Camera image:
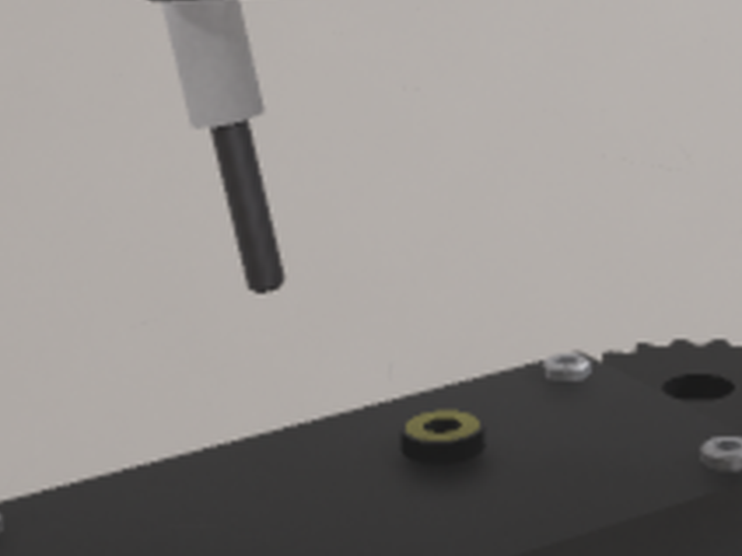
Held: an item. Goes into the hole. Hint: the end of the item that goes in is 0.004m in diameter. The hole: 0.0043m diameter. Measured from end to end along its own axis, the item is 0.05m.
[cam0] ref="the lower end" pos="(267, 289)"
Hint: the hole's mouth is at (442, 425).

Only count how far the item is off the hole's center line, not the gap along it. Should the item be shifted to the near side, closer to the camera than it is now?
No
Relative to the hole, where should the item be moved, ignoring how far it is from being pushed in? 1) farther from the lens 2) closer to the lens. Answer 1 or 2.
1
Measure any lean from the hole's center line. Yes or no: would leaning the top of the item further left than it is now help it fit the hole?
no
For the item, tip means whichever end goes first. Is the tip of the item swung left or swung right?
It's swung right.
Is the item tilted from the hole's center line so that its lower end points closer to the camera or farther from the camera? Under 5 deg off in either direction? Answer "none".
none
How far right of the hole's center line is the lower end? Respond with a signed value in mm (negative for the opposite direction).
-17
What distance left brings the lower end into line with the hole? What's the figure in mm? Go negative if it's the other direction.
-17
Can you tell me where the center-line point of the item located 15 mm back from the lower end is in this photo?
(234, 147)
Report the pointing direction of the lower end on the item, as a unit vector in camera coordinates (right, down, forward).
[0.19, 0.94, 0.30]
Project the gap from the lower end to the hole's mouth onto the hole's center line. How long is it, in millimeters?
19 mm
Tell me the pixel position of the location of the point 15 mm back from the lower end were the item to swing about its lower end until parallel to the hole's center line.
(254, 147)
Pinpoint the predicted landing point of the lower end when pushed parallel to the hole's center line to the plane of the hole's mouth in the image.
(283, 457)
